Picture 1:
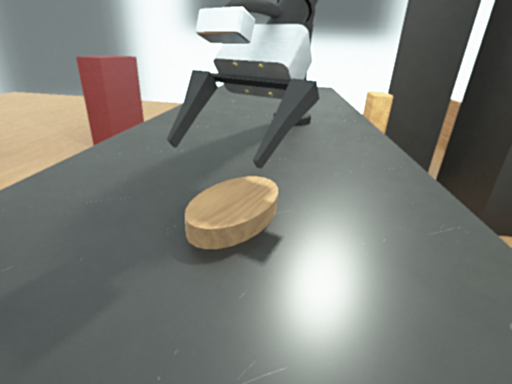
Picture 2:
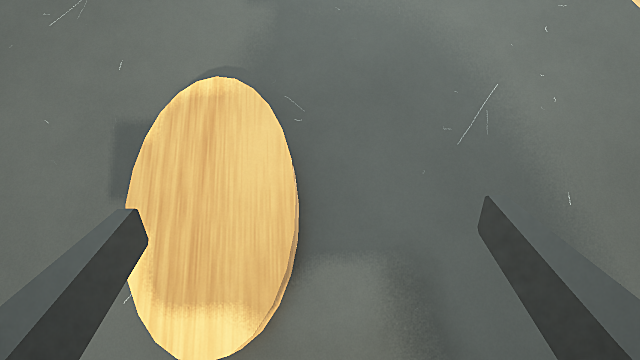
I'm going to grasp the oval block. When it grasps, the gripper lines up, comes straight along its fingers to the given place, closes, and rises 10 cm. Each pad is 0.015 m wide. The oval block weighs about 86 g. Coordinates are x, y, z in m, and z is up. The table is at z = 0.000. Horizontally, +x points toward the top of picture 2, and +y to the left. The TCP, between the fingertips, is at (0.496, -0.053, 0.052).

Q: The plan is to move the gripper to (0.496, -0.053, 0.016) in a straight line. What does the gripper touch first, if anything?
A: The oval block
